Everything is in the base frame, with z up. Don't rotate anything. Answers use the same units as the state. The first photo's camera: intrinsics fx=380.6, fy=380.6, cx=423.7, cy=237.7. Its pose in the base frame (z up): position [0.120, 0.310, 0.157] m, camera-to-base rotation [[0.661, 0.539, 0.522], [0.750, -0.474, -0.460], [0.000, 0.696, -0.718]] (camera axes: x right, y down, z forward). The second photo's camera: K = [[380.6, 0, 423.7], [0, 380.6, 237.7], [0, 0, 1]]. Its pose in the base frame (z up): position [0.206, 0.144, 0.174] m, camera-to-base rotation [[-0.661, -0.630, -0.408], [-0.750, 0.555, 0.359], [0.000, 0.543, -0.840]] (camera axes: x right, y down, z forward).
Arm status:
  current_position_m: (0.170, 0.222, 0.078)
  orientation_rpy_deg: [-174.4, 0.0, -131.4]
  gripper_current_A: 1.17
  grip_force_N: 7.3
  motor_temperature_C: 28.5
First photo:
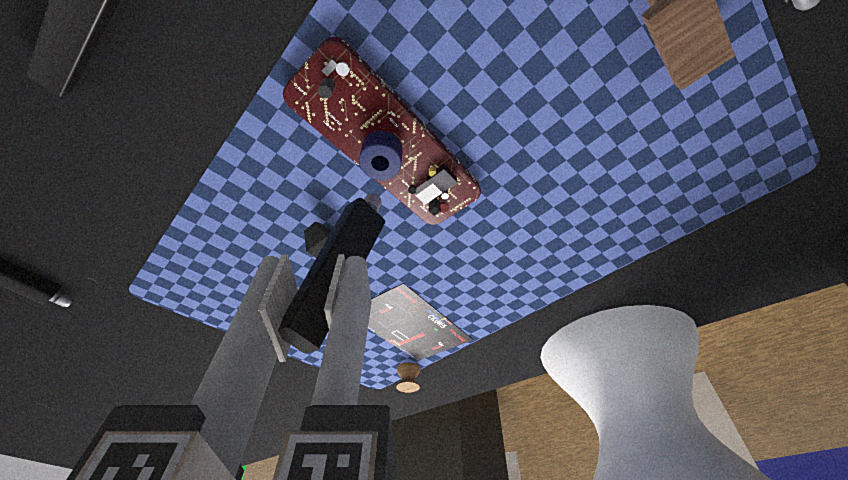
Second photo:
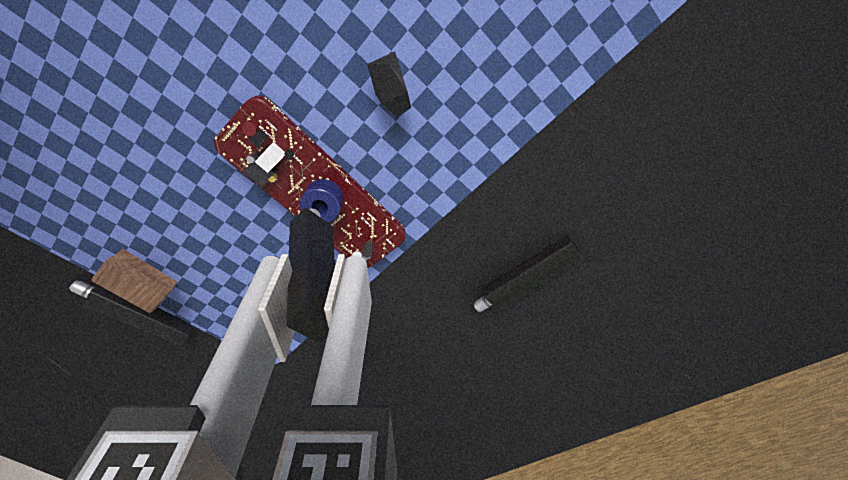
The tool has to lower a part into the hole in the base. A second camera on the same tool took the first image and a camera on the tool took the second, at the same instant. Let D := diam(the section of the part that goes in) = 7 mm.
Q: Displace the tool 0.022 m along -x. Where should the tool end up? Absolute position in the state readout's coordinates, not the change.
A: (0.148, 0.222, 0.078)

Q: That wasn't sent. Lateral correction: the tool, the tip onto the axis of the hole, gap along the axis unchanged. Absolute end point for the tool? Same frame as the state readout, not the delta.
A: (0.167, 0.227, 0.078)

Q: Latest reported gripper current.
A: 1.17 A
